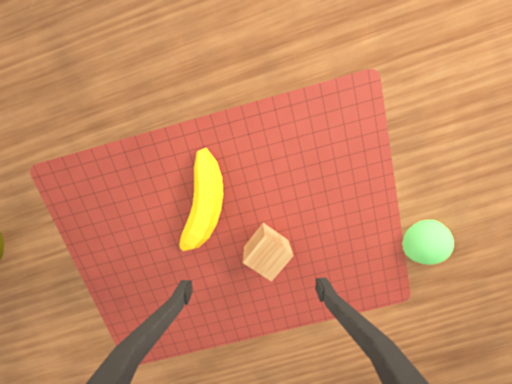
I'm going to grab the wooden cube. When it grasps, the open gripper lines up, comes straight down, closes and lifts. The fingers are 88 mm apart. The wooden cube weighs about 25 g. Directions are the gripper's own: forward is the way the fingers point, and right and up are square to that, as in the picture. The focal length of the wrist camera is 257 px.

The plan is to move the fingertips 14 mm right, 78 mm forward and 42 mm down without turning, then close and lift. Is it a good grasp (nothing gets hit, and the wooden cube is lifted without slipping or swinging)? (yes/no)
no
